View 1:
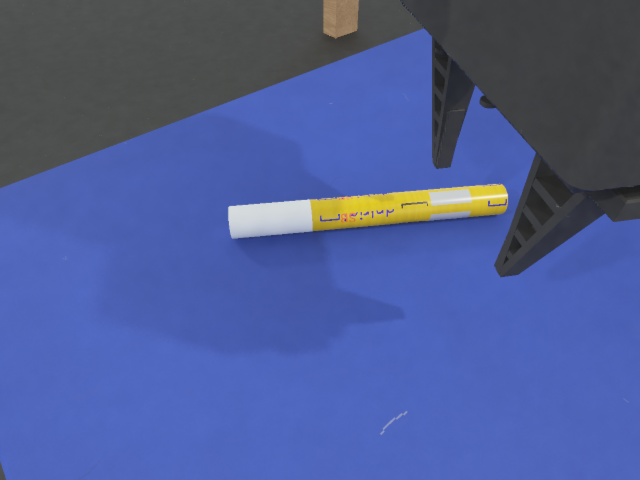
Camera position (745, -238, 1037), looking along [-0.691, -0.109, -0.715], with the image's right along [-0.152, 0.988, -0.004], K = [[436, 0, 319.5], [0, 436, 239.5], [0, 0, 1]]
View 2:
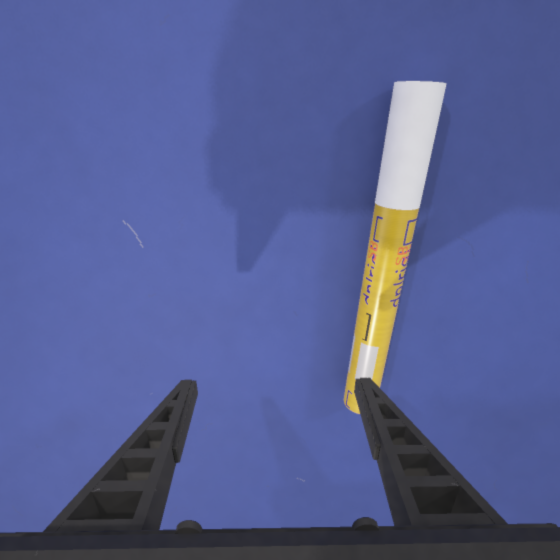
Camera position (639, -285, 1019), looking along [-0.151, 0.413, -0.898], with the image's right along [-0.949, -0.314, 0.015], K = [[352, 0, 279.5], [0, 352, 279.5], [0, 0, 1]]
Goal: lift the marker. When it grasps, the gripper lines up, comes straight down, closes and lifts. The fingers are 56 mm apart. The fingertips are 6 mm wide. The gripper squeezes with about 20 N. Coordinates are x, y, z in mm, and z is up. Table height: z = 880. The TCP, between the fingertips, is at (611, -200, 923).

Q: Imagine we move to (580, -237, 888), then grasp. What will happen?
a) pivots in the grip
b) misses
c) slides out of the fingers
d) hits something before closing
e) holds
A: e

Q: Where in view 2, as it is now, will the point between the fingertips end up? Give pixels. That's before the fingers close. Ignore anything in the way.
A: (373, 277)

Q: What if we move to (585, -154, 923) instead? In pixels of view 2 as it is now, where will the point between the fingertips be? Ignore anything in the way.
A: (300, 479)

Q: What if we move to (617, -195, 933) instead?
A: (255, 411)

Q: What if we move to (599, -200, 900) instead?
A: (303, 353)

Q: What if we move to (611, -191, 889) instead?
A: (269, 347)

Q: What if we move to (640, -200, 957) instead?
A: (167, 451)

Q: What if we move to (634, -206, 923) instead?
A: (215, 357)
